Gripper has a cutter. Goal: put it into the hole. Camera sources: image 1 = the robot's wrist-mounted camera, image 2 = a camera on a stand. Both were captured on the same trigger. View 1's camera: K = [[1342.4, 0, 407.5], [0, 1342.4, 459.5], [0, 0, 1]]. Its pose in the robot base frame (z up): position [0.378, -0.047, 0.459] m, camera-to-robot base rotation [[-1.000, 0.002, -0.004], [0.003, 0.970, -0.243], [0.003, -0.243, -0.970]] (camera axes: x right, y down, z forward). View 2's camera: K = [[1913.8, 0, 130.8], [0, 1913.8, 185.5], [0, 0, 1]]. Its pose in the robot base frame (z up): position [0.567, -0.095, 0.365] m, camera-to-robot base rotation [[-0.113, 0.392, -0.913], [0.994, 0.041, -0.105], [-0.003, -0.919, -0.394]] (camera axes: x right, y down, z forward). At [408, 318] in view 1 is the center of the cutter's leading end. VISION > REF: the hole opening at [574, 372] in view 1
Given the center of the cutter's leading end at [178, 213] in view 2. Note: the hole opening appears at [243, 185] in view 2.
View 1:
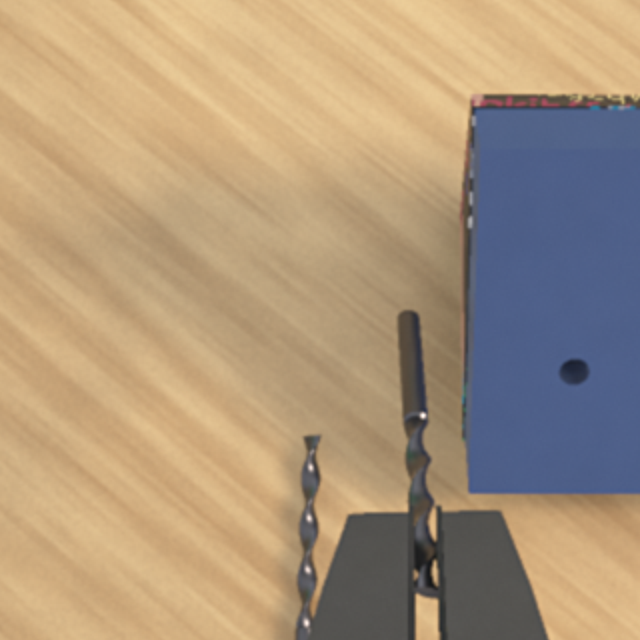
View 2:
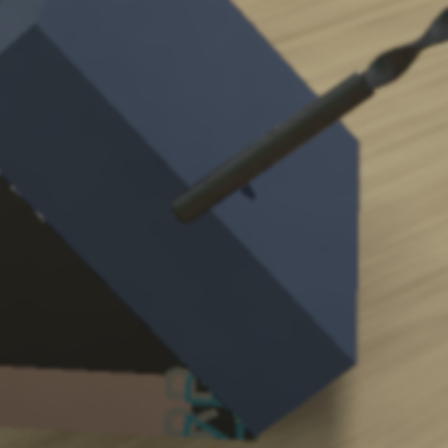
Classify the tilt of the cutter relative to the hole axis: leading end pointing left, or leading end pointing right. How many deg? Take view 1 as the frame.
left, 1°
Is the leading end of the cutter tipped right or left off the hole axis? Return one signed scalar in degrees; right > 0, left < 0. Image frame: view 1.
-1
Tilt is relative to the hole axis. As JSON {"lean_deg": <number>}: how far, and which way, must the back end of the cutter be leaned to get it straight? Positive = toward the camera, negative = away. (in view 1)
{"lean_deg": 4}
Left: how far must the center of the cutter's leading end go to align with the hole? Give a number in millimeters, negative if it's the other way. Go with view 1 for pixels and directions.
-23
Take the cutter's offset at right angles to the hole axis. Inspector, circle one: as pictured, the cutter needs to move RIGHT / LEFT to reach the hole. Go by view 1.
Right
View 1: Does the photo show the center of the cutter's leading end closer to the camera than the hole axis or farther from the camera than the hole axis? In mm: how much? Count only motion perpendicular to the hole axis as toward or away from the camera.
closer, 12 mm
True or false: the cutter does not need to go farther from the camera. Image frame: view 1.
False
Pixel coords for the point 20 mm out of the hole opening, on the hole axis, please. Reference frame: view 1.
[590, 447]
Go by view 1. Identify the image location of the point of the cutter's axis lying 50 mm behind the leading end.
[425, 553]
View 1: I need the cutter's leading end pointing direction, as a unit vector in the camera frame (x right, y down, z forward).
[-0.04, -0.61, 0.79]
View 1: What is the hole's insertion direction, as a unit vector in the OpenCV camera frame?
[0.00, -0.55, 0.83]
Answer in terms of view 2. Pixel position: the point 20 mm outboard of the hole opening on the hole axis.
[371, 85]
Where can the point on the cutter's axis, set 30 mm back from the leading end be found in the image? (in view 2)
[404, 55]
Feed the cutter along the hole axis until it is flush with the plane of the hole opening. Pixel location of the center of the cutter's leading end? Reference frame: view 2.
[176, 215]
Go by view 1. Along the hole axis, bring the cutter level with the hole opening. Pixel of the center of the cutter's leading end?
[408, 317]
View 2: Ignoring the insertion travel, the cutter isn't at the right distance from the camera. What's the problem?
It's too close to the camera.
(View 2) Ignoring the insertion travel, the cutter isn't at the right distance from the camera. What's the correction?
Move it farther from the camera.
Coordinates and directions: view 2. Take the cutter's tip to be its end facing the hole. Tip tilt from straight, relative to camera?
3° toward the camera.
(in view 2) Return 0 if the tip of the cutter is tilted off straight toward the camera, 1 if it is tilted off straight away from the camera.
0
